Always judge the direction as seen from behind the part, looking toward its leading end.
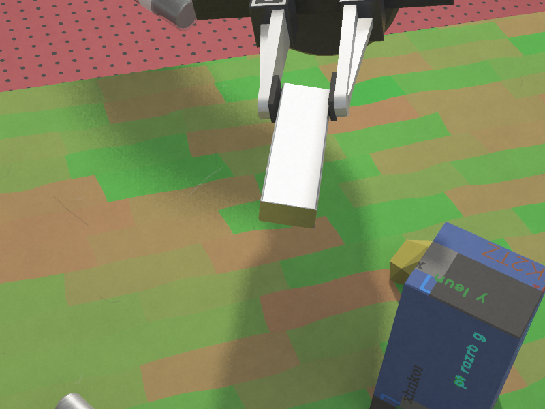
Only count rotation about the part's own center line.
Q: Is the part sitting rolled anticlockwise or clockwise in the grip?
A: Anticlockwise
